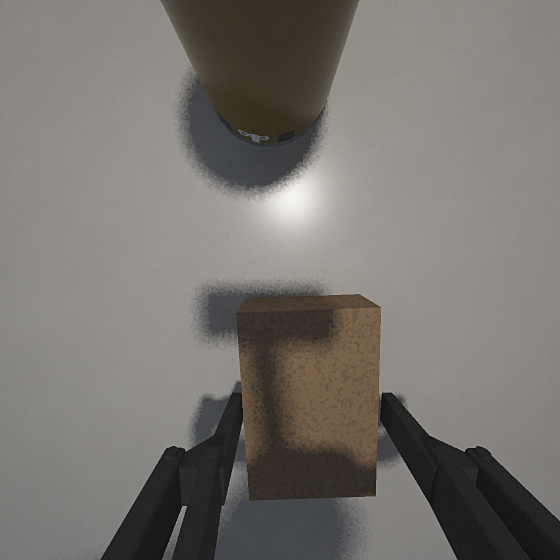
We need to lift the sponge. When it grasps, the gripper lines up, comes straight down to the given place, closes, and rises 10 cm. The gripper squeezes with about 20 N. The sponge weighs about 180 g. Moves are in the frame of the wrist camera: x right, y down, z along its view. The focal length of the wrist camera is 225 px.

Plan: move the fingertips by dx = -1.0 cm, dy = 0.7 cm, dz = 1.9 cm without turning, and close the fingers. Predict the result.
A finger hits the sponge on the way in.

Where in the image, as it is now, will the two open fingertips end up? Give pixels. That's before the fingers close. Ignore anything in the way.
(232, 400) and (352, 400)

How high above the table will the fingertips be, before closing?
0.5 cm
